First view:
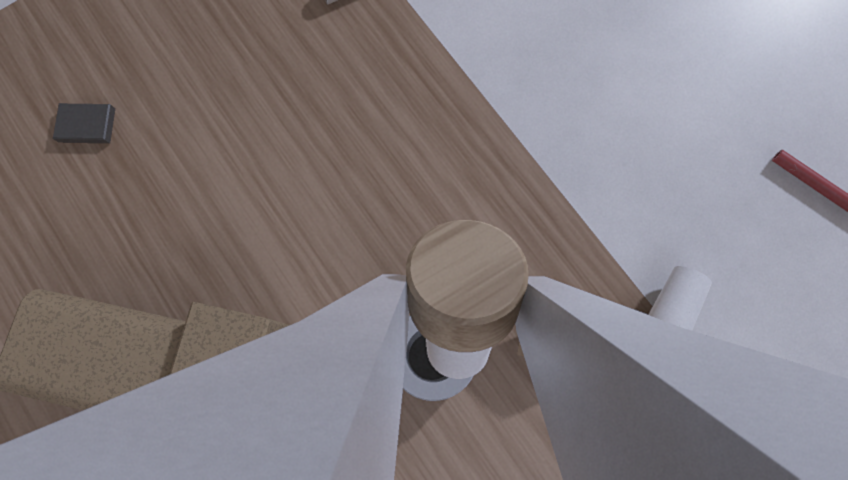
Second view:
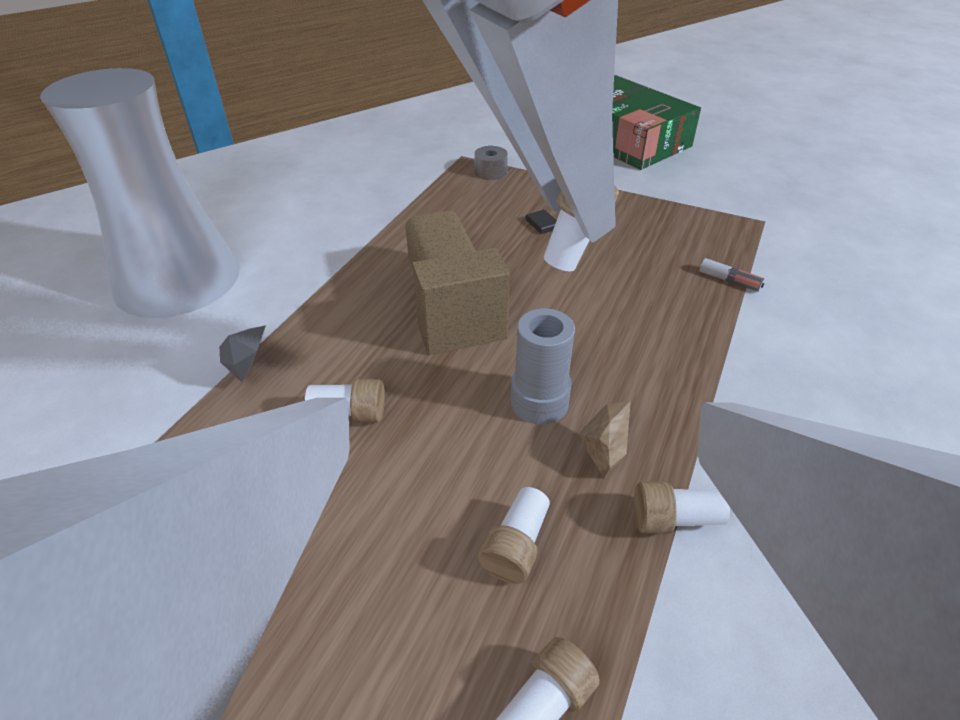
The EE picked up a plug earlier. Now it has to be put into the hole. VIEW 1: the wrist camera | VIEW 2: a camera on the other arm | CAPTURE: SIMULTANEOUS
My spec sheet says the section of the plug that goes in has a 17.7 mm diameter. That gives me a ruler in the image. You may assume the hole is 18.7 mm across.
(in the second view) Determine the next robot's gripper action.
Swing the plug's back end 17° to the left and 13° toward the viewer, pivoting on its tip. Shift the plug 4 mm to the left and 4 mm away from the viewer. Then push it straight in.
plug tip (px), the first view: (458, 349)
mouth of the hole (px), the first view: (433, 354)
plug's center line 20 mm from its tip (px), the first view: (461, 315)
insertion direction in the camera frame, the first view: [0.00, 0.22, 0.98]
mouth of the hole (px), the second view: (546, 326)
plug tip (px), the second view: (559, 262)
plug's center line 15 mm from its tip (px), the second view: (571, 234)
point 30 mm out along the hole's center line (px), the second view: (550, 280)
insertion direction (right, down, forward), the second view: [0.01, 0.72, 0.69]
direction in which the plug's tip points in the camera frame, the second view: [-0.31, 0.80, 0.52]
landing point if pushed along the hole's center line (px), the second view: (552, 332)
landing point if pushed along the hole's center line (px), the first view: (450, 353)
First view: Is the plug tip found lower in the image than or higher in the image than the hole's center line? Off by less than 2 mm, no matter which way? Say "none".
none
